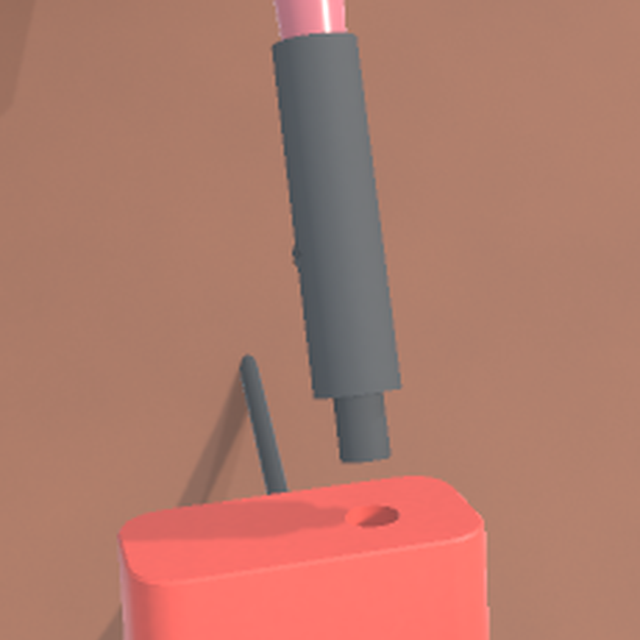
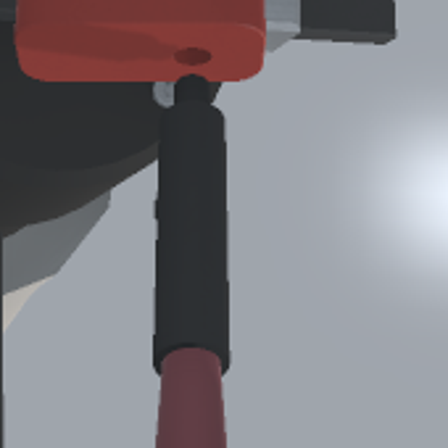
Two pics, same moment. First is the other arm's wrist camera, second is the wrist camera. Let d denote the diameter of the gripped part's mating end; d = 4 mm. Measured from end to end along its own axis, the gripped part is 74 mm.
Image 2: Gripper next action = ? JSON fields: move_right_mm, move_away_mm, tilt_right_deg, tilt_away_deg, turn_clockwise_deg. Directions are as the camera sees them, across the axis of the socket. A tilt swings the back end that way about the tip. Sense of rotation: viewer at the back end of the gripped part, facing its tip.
{"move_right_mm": 0.0, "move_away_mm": 1.1, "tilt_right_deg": 0, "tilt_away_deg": 16, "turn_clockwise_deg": 0}
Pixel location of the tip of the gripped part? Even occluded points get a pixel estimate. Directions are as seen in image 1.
(366, 460)
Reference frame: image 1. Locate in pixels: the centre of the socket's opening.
(372, 516)
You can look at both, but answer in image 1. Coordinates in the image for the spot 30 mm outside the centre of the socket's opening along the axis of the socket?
(354, 131)
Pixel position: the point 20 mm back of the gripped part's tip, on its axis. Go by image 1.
(334, 205)
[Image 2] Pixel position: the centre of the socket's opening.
(192, 56)
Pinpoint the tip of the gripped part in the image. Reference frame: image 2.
(192, 86)
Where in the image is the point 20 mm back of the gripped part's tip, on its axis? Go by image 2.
(192, 240)
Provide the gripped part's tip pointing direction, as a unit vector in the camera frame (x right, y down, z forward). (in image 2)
[-0.01, -0.64, 0.77]
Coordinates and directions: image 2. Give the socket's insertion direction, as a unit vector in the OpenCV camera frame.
[-0.01, -0.83, 0.56]
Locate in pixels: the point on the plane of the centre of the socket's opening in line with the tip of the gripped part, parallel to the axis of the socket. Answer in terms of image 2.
(192, 51)
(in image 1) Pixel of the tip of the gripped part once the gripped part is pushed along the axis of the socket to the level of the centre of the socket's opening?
(368, 510)
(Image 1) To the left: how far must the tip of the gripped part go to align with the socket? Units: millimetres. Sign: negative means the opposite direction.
-0.3
